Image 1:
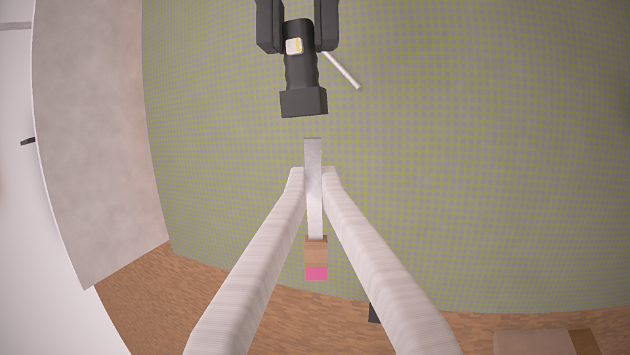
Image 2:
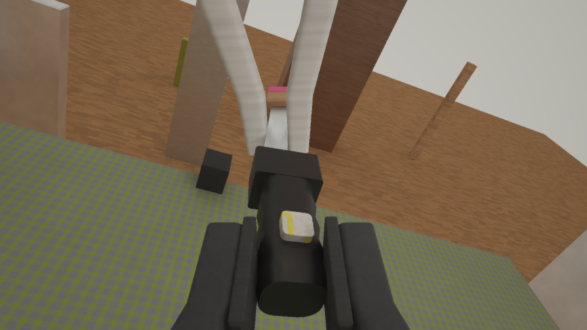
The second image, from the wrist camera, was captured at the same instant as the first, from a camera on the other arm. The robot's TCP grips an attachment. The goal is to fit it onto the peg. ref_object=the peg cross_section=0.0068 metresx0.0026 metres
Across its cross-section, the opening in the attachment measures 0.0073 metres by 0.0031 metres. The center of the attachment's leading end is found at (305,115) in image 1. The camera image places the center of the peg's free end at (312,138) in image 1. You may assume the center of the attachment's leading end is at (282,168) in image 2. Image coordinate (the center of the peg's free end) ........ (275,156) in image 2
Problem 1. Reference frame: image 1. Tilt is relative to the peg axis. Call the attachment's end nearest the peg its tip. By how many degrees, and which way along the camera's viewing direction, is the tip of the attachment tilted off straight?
13° toward the camera

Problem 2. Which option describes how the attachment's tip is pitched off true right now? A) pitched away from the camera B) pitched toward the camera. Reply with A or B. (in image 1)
B

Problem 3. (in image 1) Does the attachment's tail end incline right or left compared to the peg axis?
Left

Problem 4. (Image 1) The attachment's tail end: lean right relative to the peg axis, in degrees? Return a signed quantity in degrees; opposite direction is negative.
-3

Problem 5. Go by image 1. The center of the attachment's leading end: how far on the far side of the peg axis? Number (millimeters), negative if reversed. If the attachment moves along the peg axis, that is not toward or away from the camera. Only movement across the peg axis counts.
-0.6

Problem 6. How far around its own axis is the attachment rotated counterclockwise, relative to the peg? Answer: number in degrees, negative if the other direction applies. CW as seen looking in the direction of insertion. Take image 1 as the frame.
-13

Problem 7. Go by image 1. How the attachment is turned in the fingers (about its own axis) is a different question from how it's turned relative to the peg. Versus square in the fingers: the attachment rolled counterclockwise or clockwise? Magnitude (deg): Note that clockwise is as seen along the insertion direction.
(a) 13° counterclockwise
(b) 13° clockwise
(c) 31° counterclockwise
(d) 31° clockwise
b
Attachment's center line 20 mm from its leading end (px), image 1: (301,65)
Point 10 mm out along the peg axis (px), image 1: (311,113)
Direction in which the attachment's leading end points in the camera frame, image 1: [0.08, 0.98, 0.20]
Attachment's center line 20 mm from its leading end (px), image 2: (287,225)
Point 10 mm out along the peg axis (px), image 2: (273,171)
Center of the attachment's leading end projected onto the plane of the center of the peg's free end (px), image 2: (283,154)
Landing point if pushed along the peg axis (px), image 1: (306,138)
